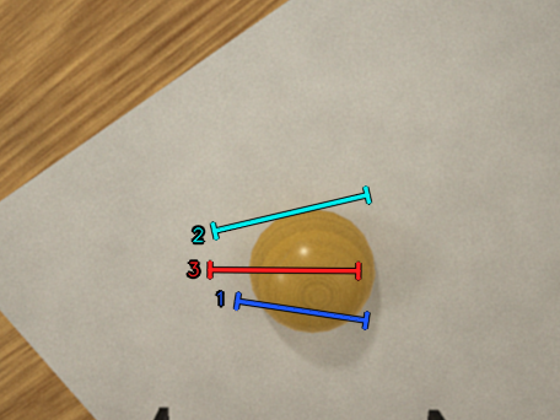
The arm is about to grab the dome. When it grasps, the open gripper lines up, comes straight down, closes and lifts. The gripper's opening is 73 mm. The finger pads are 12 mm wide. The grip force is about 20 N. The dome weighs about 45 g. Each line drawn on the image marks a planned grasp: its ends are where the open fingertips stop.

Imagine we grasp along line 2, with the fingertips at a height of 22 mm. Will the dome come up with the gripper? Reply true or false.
false
